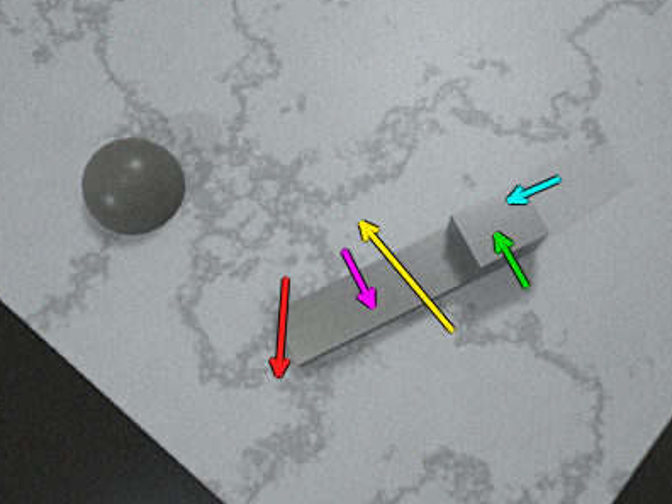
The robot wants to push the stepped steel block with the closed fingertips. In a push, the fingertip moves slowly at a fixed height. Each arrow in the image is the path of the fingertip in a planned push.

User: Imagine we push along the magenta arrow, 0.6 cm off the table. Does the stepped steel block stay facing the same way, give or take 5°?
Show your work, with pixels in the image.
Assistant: The push goes from (344, 251) to (372, 305).
In the image, it goes mostly down.
The center of mass is at (439, 262).
The push's line passes left of the center of mass.
Pushing down, left of the center of mass, turns it counterclockwise.
Answer: No
